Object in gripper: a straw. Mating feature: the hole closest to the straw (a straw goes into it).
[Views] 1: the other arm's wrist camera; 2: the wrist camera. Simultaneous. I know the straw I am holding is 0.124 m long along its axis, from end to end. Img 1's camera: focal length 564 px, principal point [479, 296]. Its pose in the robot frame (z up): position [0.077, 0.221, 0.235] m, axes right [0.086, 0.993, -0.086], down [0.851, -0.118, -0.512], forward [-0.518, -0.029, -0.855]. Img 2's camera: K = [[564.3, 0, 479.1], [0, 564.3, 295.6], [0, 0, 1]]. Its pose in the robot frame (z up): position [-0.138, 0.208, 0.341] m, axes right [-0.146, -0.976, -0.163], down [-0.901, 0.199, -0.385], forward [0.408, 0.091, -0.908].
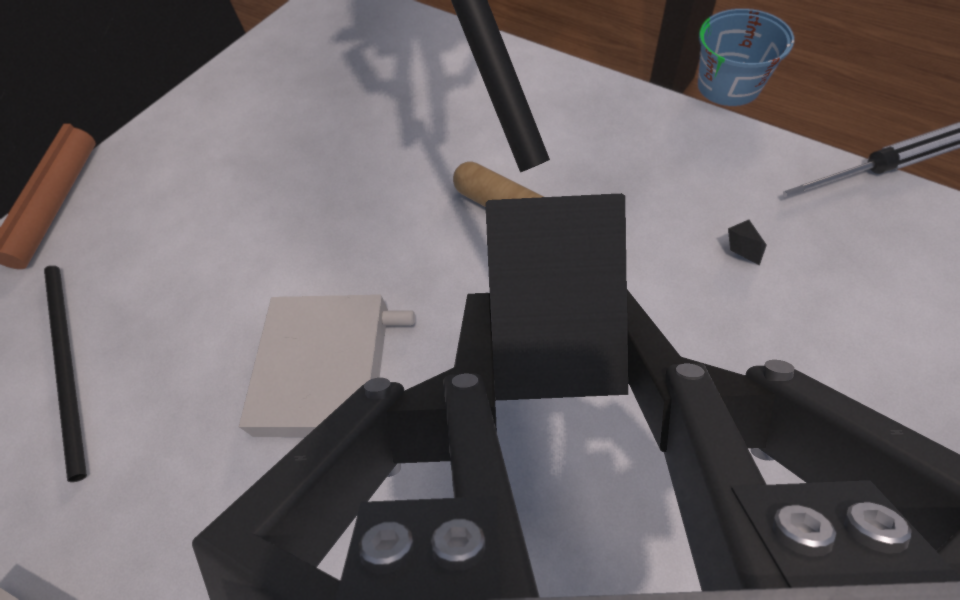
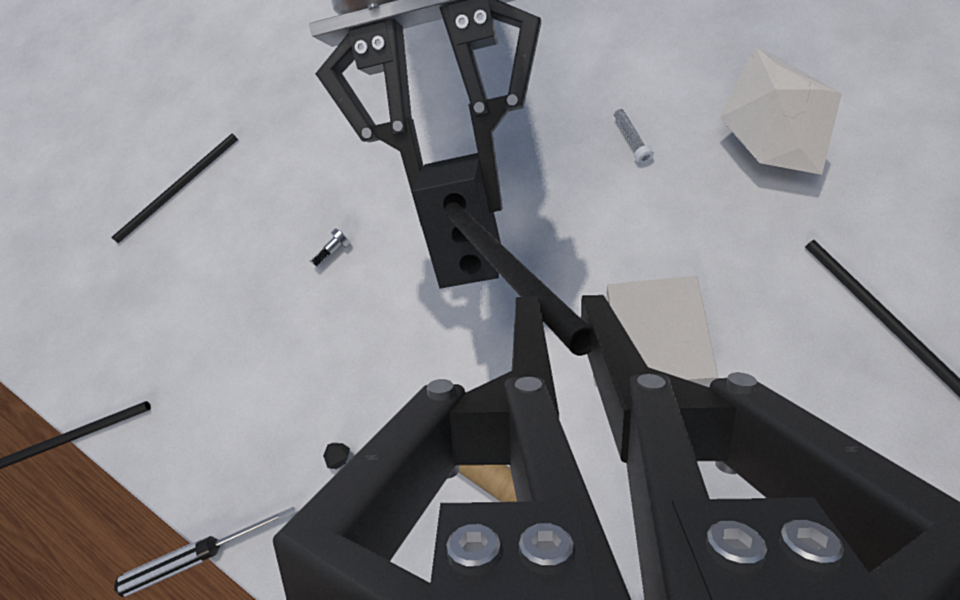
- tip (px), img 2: [453, 210]
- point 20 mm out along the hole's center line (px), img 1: [532, 104]
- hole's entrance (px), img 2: [454, 204]
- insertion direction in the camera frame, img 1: [0.05, 0.99, 0.13]

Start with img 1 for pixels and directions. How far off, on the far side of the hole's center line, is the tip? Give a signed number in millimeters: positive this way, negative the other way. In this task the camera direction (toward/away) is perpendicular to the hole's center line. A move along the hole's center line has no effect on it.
0
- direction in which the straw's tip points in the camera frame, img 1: [0.39, 0.91, 0.14]
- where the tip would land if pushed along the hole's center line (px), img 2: [454, 204]
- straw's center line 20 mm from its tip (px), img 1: [499, 77]
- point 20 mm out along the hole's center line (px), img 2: [449, 221]
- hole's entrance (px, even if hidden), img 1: [536, 199]
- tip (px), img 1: [535, 166]

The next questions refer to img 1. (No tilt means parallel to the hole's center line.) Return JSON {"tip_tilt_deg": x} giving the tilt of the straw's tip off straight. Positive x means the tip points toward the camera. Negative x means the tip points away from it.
{"tip_tilt_deg": -3}

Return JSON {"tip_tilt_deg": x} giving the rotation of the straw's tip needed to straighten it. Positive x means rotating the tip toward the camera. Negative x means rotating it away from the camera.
{"tip_tilt_deg": 3}

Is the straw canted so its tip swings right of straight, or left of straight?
Right

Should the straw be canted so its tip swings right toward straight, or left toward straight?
Left
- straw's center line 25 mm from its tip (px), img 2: [468, 226]
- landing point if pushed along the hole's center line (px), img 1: [536, 199]
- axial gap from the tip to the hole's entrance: 7 mm

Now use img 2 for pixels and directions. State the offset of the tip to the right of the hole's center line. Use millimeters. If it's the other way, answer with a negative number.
0
